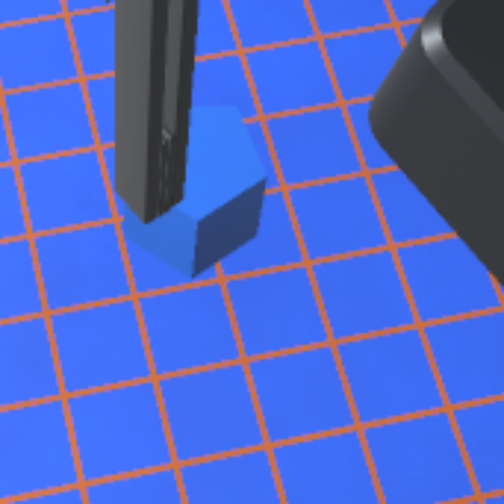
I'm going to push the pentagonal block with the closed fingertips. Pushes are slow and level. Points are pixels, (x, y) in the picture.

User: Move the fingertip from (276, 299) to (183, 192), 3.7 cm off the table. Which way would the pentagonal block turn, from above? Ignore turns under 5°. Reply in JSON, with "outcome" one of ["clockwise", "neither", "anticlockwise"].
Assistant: {"outcome": "clockwise"}
